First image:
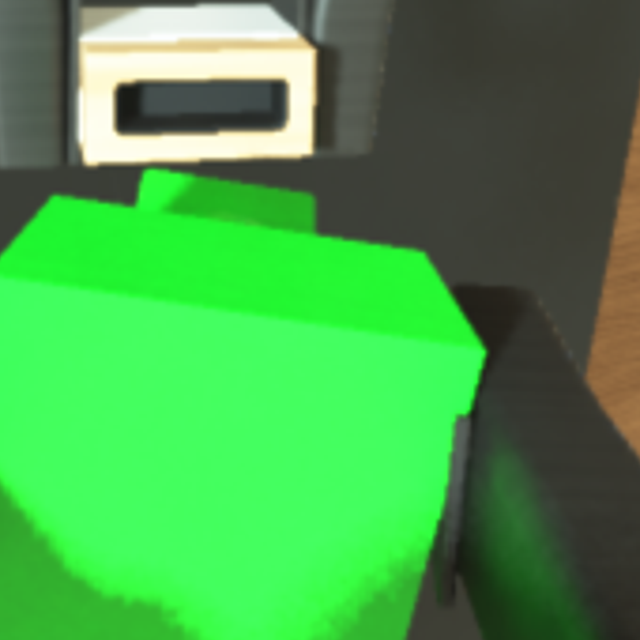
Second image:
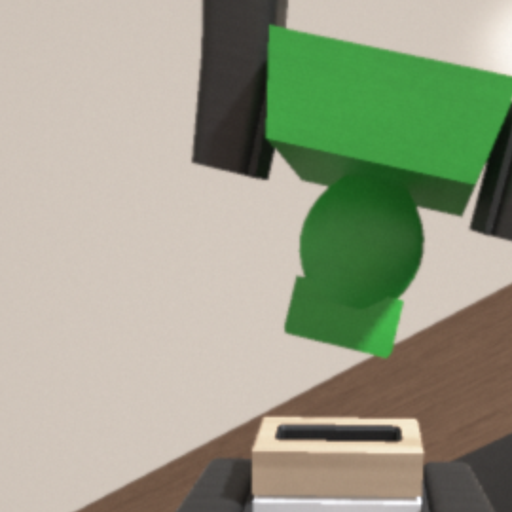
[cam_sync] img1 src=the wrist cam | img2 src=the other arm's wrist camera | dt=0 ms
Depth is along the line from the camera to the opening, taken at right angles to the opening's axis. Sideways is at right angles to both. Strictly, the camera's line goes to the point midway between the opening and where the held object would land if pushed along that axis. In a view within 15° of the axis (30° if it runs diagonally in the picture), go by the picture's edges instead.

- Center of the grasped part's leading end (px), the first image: (226, 198)
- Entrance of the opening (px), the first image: (202, 106)
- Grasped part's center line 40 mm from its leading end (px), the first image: (201, 480)
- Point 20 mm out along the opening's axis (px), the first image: (235, 159)
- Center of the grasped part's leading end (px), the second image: (337, 345)
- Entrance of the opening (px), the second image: (339, 432)
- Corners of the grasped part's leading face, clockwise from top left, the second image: (285, 333), (289, 333), (388, 357), (386, 358)
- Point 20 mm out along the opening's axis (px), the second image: (340, 310)
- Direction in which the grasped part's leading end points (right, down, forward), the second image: [-0.23, 0.97, -0.01]
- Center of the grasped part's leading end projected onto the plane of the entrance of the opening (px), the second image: (336, 416)
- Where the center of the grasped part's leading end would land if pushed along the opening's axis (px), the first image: (207, 162)
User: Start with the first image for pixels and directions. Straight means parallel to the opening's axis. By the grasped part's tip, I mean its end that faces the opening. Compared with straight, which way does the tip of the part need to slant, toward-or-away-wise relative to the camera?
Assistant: Away from the camera
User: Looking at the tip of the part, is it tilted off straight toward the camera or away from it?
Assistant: Toward
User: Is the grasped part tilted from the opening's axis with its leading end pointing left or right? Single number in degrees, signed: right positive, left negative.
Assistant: 18
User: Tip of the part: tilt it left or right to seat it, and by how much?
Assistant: Left by 18°
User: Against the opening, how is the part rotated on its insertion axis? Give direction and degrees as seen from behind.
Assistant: Clockwise 7°
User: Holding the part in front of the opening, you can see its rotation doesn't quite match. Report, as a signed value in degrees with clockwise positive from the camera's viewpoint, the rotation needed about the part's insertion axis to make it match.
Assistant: -7 degrees
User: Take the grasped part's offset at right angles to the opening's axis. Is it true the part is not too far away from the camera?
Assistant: No
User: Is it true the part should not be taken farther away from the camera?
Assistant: Yes
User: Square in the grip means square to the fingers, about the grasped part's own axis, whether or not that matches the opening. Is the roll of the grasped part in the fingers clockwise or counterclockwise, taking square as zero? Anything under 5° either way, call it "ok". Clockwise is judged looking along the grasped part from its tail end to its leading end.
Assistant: Clockwise
